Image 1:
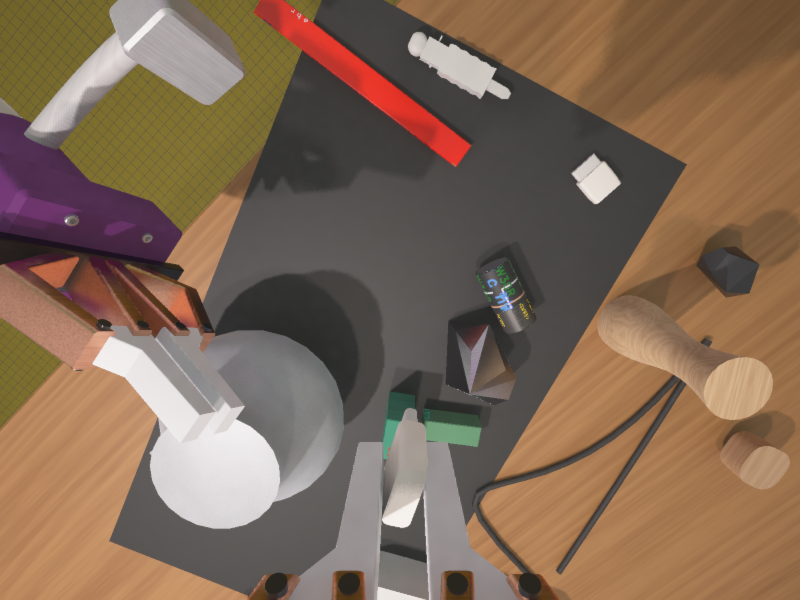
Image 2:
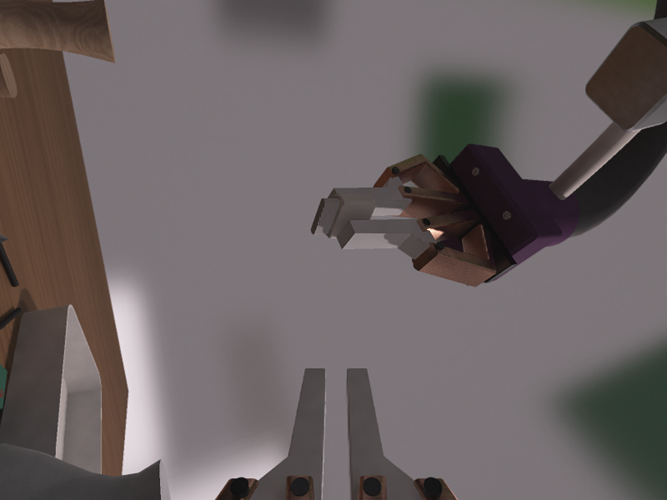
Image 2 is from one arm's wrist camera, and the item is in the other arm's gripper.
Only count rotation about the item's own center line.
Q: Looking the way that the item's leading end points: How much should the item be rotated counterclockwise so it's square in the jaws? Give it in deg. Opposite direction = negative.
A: 15
